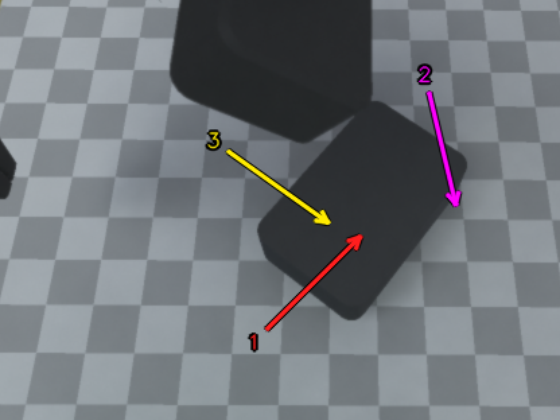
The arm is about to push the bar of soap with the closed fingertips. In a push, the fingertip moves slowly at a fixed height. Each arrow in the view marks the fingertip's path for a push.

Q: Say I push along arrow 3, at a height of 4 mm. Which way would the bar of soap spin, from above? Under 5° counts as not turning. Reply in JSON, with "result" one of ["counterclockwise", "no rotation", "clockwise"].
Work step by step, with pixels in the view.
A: The push goes from [228, 151] to [327, 222].
In the view, it goes mostly right.
The center of mass is at [363, 207]. Projected to the push's height, it's at [363, 213].
The push's line passes below the center of mass.
Pushing right, below the center of mass, turns it counterclockwise.
Answer: {"result": "counterclockwise"}
